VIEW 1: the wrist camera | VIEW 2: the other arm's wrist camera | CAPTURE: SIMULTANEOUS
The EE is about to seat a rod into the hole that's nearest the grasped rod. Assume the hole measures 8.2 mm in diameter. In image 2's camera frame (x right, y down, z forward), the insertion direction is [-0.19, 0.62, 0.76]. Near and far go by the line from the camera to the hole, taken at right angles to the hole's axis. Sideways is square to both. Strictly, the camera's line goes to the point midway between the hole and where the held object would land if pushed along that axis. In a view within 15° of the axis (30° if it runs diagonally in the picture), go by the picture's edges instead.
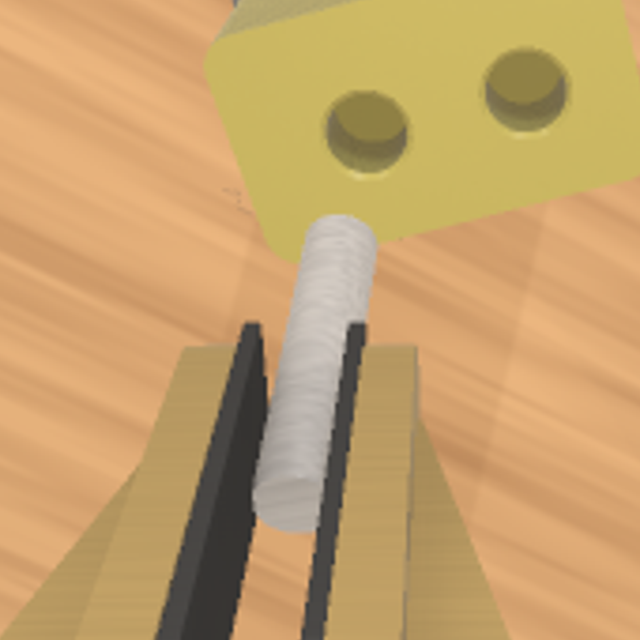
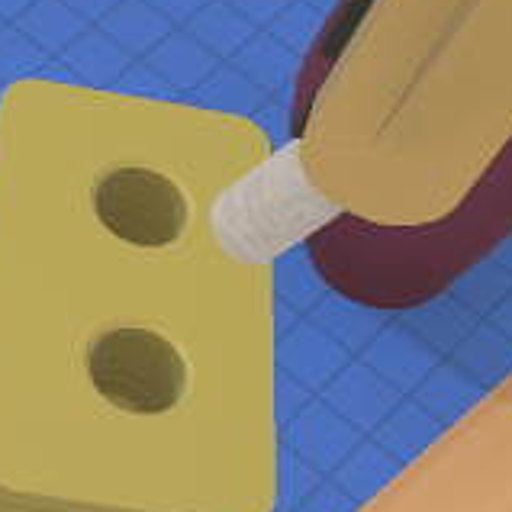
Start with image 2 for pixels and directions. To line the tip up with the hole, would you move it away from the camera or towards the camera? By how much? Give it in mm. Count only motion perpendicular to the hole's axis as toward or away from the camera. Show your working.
Image 2: tip at (246, 226), hole at (139, 366)
Image 1: tip at (341, 243), hole at (366, 135)
Let g be the gap along the axis, d the offset away from image 2's camera, and s the offset to the right in image 2
s ≈ 2.6 mm
In image 2 it looks 12.9 mm out along the axis: 0.58 g + 0.82 d - 0.01 s = 12.9
In image 1 it looks -0.1 mm across the axis (right is positive): 0.99 d + 0.14 s = -0.1
Solving: g = 22.9 mm, d = -0.5 mm
=> away, 0.5 mm
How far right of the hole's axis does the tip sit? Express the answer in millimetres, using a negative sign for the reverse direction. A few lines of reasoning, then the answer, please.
Tip at (246, 226), hole at (139, 366)
Gap along the axis ≈ 23.1 mm
Pushed straight in, it lands at (166, 385)
Its miss has a component of 31.9 px right
Scale that way ≈ 12.39 px/mm
Offset = 31.9 / 12.39 = 2.6 mm
=> 2.6
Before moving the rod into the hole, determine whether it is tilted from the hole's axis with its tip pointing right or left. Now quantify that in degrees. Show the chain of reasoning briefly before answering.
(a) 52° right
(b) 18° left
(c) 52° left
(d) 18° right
Tip at (246, 226)
10 mm back along its center line: (320, 173)
If it were straight, that would be at (285, 148)
The difference has a component of 42.8 px right
At about 14.0 px/mm, that's 42.8 / 14.0 = 3.1 mm
Its tail end leans asin(3.1 / 10) = 18° that way, so its tip points left
=> b
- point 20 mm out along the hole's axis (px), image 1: (351, 204)
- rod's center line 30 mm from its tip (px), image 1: (294, 500)
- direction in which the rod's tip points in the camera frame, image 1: [0.01, -0.71, 0.71]
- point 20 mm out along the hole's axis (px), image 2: (206, 229)
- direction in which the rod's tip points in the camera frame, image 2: [-0.44, 0.44, 0.78]
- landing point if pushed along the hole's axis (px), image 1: (359, 160)
